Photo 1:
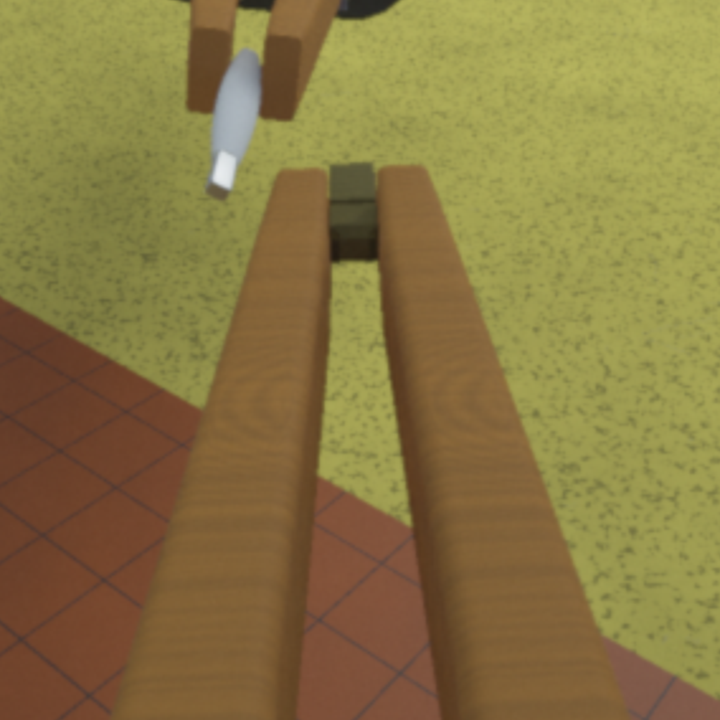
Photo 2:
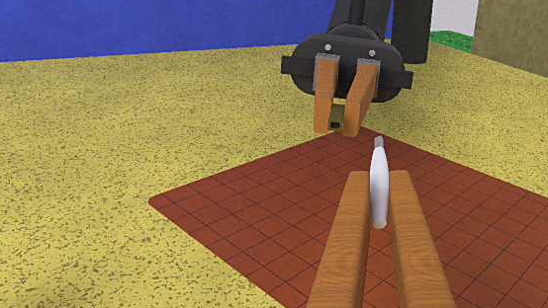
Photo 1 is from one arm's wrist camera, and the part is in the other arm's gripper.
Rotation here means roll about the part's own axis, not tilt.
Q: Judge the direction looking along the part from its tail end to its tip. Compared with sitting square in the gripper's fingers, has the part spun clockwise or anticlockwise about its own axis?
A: anticlockwise
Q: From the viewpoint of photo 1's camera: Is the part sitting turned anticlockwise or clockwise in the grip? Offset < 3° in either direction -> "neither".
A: clockwise
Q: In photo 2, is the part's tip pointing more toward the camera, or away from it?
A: away
